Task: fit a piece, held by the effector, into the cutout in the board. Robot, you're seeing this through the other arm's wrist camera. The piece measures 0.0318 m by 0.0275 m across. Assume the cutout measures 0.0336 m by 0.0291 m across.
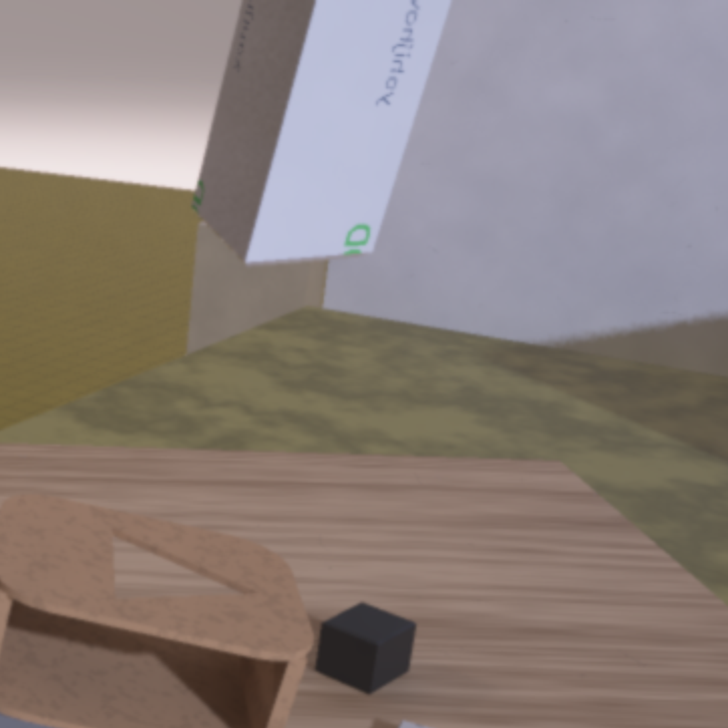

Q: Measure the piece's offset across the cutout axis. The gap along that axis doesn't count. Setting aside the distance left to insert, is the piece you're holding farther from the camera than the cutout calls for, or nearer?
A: Nearer
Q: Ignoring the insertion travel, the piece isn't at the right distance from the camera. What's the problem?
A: It's too close to the camera.
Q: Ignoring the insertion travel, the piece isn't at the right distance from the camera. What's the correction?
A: Move it farther from the camera.
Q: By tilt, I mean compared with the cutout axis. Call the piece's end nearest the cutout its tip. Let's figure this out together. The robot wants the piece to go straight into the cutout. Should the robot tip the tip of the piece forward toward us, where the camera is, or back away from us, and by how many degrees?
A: Forward toward us, 5 degrees.
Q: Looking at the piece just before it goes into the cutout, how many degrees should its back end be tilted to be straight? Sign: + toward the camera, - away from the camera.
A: -5°
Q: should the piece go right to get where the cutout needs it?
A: no
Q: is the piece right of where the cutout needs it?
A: yes
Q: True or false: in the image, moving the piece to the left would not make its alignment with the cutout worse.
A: True
